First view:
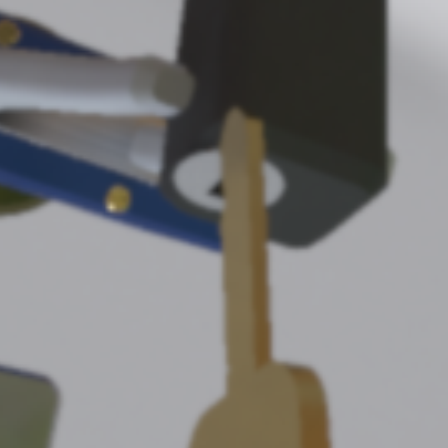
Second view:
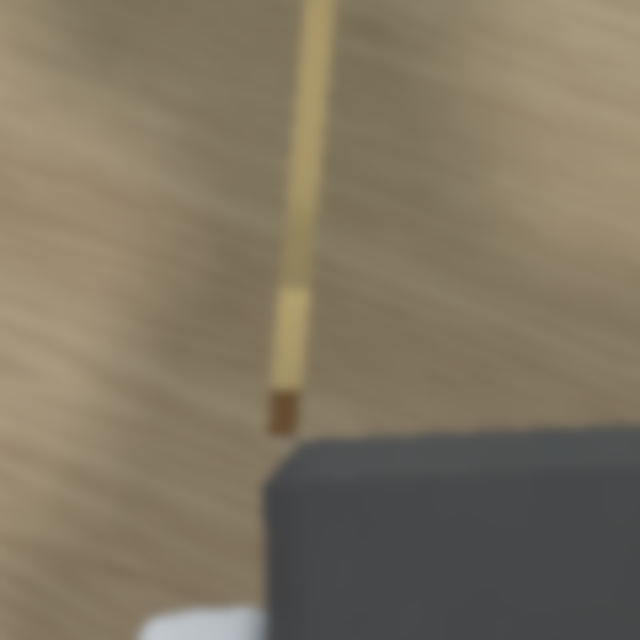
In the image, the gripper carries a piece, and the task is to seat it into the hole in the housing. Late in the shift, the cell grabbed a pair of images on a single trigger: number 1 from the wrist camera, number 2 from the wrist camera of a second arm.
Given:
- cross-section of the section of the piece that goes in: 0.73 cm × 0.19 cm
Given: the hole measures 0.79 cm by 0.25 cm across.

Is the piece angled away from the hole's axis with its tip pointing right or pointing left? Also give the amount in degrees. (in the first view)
left, 6°

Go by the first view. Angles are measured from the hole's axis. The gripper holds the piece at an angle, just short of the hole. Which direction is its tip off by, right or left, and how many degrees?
Left, 6 degrees

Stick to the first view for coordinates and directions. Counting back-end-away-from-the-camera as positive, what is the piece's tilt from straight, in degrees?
4 degrees

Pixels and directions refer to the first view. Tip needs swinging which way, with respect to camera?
Away from the camera.

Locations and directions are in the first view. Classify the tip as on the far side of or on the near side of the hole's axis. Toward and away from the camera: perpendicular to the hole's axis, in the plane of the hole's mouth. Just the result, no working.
near side

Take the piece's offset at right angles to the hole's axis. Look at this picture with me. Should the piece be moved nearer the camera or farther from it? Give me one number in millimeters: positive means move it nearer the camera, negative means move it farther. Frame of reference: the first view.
-15.4 mm

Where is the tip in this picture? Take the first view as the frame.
(239, 113)

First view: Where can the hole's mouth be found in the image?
(228, 181)

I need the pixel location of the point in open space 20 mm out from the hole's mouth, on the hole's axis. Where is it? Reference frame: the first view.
(214, 331)

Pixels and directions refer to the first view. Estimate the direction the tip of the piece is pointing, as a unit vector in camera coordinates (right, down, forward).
[-0.01, -0.84, 0.54]

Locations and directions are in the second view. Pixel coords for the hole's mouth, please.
(371, 439)

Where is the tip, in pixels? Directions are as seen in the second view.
(281, 436)

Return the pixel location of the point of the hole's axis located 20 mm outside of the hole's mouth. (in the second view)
(356, 104)

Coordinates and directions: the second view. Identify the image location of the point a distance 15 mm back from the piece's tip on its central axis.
(301, 209)

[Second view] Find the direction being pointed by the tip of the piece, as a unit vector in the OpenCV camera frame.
[-0.08, 0.97, -0.25]

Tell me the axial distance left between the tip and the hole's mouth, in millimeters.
0.8 mm

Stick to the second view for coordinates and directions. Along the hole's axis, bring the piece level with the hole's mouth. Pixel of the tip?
(282, 449)

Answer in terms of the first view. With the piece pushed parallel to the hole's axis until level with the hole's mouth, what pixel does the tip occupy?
(239, 107)

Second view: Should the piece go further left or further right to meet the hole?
right
